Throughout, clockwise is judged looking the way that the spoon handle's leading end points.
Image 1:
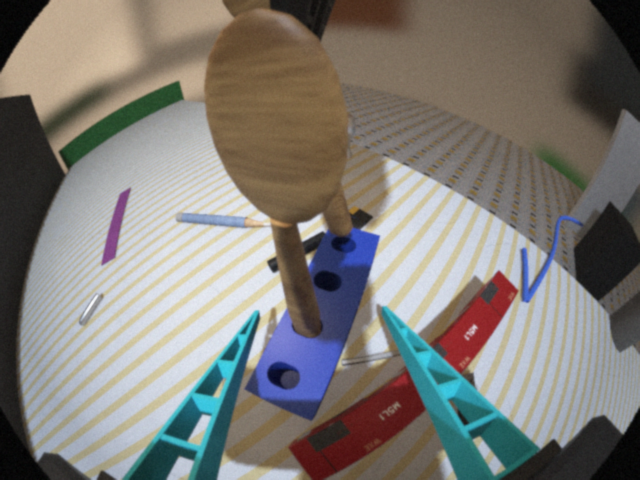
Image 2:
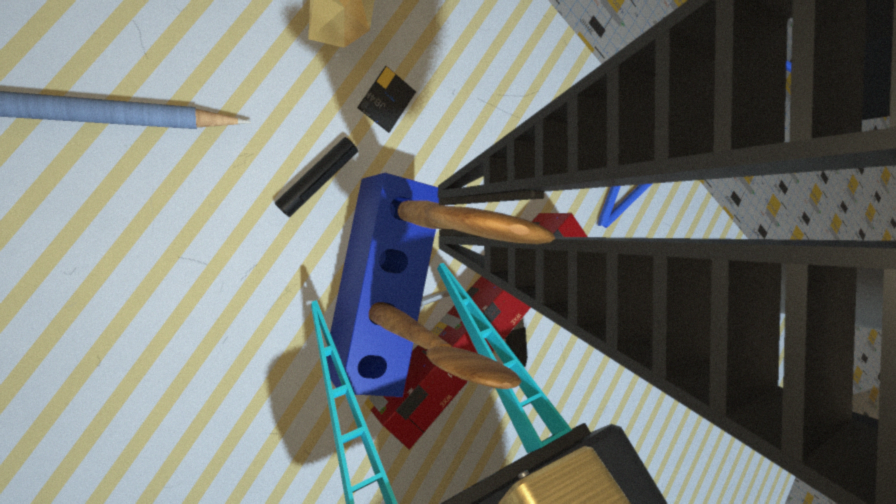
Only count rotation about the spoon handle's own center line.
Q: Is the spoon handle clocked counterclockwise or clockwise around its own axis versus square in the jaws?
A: clockwise

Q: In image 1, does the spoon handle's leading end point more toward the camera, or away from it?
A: away
